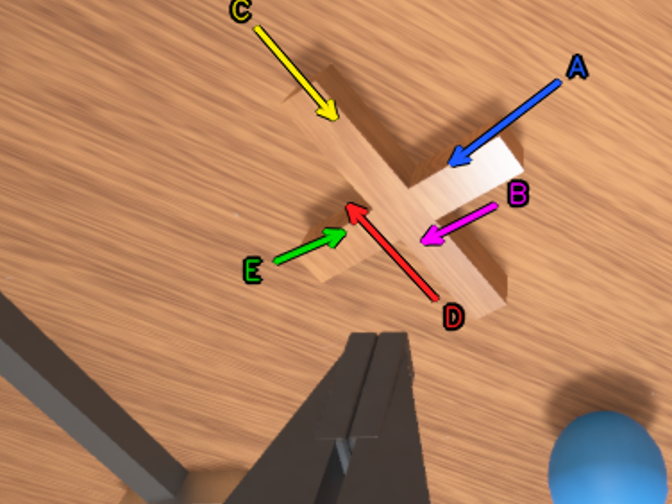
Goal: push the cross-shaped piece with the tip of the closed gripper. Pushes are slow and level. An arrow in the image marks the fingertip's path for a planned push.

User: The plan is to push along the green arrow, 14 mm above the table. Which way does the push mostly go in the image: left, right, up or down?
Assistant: right

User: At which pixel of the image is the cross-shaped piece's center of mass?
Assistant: (408, 202)

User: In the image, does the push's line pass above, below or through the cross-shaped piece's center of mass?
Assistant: Through it

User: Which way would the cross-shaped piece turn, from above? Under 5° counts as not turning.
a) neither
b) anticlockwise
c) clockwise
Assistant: a
